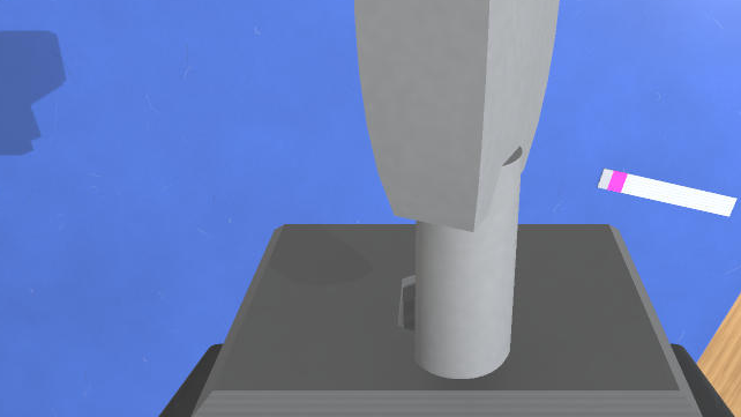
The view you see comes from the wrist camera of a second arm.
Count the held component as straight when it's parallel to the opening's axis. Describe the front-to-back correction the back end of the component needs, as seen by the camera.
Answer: Leaning toward the camera
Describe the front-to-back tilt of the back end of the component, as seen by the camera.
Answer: Leaning away from the camera
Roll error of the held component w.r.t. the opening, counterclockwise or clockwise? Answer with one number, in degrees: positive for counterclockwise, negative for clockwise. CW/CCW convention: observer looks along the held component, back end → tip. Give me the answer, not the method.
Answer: -22
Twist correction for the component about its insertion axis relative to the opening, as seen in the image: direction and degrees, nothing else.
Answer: counterclockwise 22°
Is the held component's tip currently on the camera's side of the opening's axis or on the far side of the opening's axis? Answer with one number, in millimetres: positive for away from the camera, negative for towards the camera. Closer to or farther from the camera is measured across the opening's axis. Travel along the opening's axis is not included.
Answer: -8.2
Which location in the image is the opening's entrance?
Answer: (431, 300)
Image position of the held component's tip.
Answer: (458, 346)
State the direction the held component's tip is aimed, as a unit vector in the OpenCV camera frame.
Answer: [-0.02, 0.94, 0.33]
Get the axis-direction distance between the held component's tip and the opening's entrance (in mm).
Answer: 1.9 mm
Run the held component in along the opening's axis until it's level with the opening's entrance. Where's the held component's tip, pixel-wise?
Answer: (458, 368)
